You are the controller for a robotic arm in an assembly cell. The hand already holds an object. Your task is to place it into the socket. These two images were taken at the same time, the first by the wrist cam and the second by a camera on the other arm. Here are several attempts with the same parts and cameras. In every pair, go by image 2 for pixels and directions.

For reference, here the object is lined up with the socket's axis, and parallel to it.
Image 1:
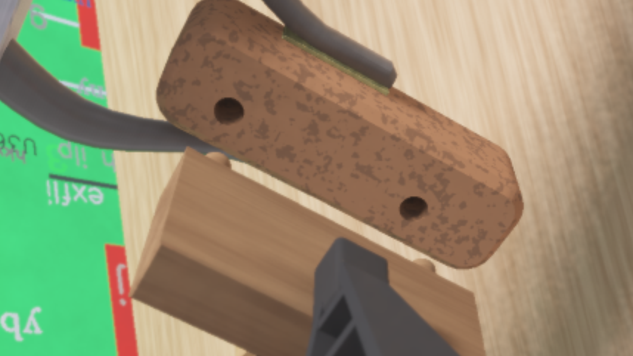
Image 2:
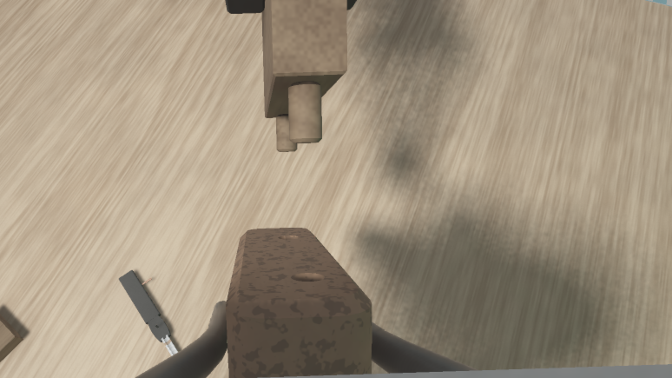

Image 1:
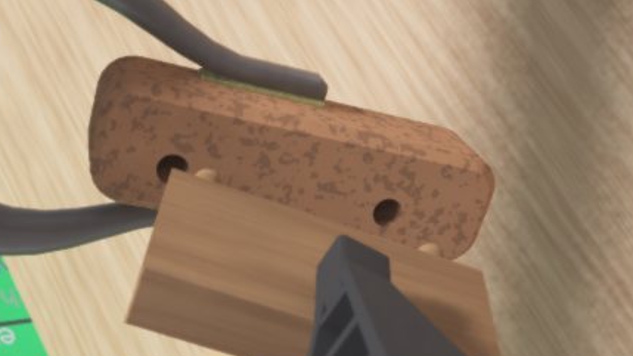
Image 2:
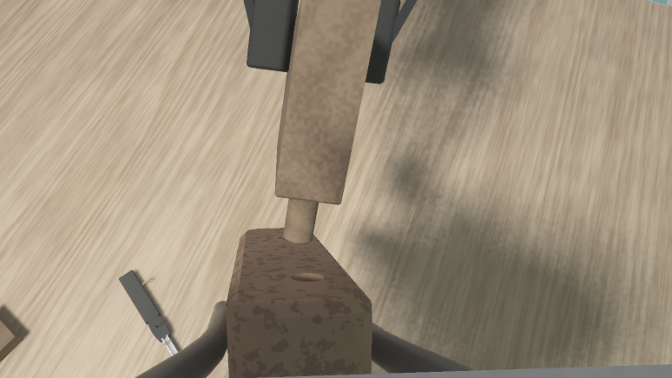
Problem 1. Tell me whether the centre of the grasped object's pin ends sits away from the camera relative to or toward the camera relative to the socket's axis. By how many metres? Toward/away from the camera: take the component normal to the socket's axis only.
away, 0.0054 m
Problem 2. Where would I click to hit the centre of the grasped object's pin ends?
x=293, y=207
